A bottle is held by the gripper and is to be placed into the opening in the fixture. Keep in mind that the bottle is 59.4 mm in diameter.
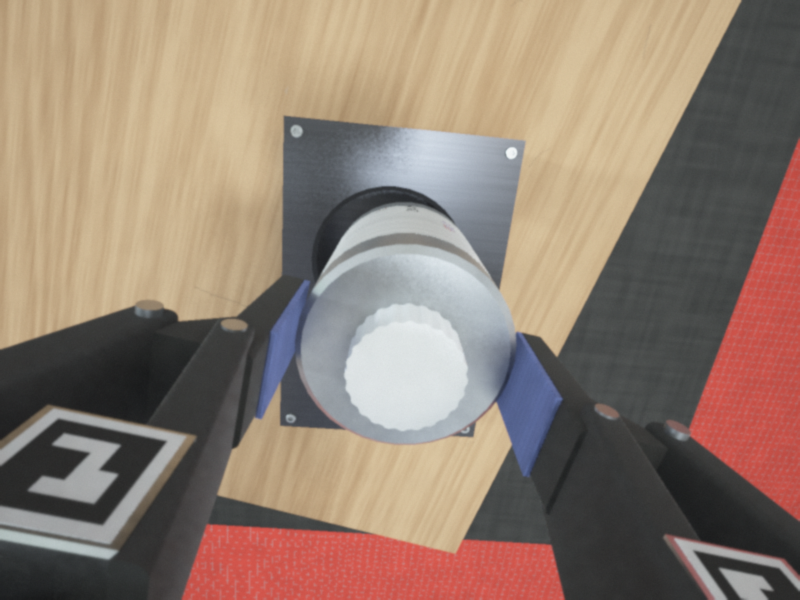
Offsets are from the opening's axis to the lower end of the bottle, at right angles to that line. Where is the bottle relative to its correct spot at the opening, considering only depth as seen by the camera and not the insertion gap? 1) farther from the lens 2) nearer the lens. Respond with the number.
1
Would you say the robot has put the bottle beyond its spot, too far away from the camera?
Yes
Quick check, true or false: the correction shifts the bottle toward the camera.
True
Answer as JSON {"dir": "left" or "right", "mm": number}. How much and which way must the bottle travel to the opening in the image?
{"dir": "left", "mm": 6.1}
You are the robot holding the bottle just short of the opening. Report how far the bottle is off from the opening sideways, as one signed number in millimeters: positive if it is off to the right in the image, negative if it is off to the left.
+6.1 mm
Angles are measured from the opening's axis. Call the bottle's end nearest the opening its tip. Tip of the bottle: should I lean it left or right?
Left.
